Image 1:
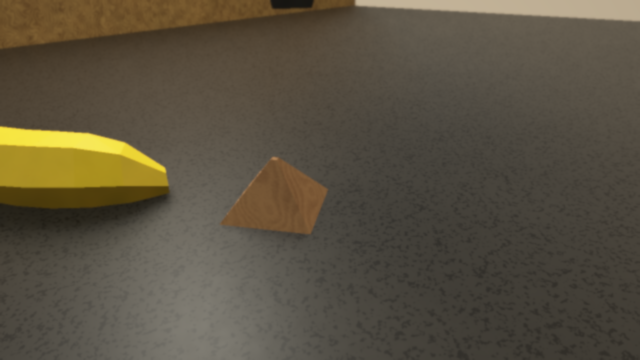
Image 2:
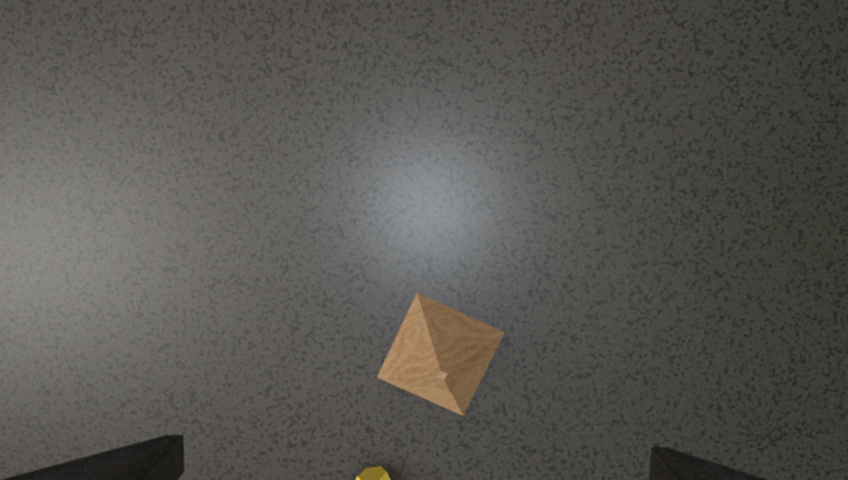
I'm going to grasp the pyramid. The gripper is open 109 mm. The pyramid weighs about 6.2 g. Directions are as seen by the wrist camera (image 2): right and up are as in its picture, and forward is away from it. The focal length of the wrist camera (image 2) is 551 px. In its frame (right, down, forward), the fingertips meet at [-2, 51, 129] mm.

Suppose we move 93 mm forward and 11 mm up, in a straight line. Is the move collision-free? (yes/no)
no

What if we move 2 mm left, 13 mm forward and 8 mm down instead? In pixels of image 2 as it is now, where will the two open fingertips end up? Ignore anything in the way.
[199, 465] and [621, 475]

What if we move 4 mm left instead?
[167, 453] and [633, 464]
